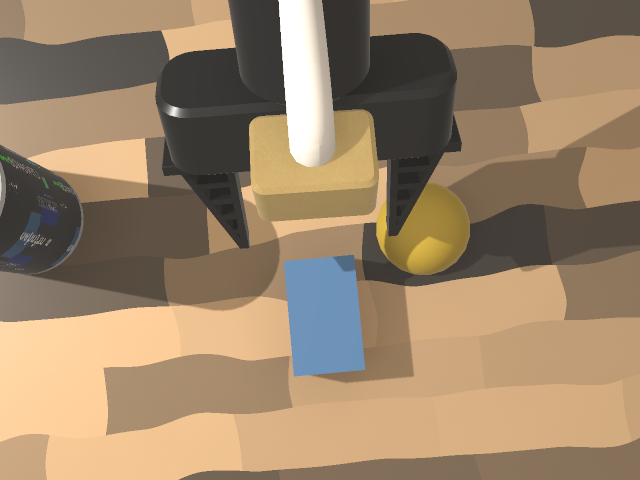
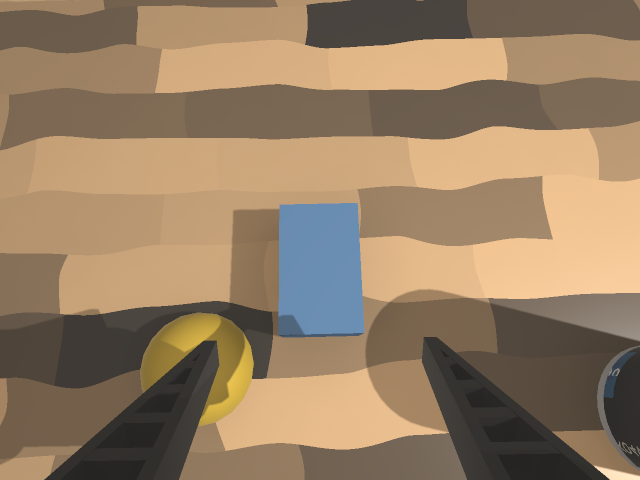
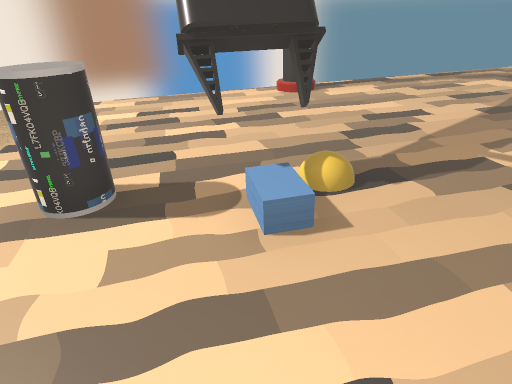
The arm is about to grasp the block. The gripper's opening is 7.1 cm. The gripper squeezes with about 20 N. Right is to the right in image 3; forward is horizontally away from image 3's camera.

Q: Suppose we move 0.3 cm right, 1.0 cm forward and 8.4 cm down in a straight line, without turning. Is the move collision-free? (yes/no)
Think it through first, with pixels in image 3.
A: Path of the gripper's tip: [263, 108] to [268, 189]
Height above the table: 7.9 cm to -0.5 cm
After 5.8 cm, a finger hits the dome at [305, 162].
Answer: no
